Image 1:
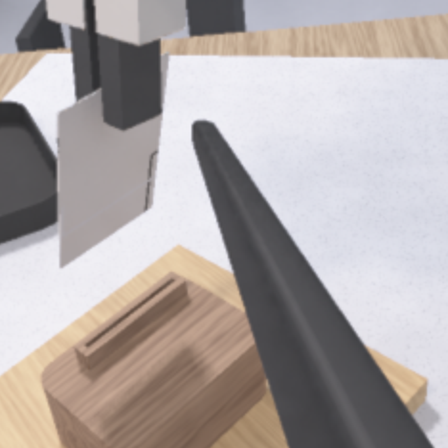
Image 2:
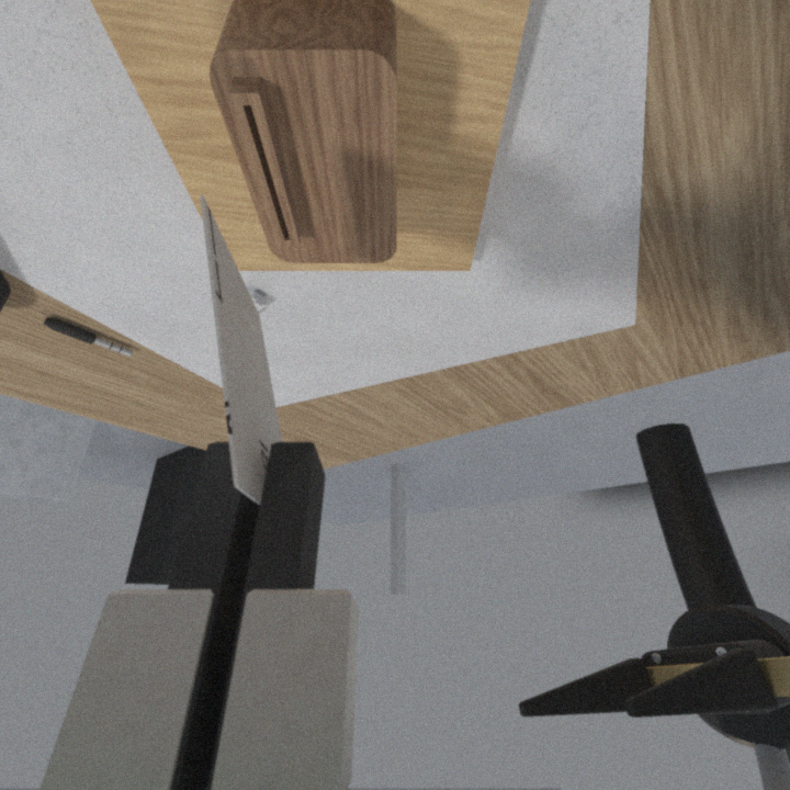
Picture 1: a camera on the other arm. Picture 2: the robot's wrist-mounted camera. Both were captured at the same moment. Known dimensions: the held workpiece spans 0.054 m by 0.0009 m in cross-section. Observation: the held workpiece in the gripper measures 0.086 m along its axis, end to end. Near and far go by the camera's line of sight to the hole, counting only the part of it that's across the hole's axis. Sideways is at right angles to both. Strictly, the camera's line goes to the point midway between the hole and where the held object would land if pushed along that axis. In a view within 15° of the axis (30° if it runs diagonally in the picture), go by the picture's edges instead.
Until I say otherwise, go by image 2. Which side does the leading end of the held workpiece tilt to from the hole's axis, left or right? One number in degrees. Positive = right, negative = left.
-14

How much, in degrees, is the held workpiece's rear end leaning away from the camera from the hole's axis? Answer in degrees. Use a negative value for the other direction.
-8

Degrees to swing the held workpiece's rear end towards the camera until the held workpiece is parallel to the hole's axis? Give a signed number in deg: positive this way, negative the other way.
-8
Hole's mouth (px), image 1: [131, 311]
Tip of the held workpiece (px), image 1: [107, 236]
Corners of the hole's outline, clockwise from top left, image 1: [83, 345], [171, 278], [175, 280], [87, 348]
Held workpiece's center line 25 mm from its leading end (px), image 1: [109, 197]
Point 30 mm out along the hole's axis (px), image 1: [121, 262]
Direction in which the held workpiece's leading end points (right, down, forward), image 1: [0.01, 0.71, 0.70]
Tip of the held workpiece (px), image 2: [234, 265]
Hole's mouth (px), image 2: [270, 183]
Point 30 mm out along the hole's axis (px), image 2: [259, 241]
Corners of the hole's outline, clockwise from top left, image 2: [242, 105], [251, 105], [290, 240], [284, 240]
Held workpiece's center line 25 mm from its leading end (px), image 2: [243, 323]
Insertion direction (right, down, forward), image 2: [0.00, -0.90, 0.44]
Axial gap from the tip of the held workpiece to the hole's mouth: 40.9 mm
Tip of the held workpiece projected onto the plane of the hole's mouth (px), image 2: [252, 182]
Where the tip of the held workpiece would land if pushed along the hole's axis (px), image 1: [122, 304]
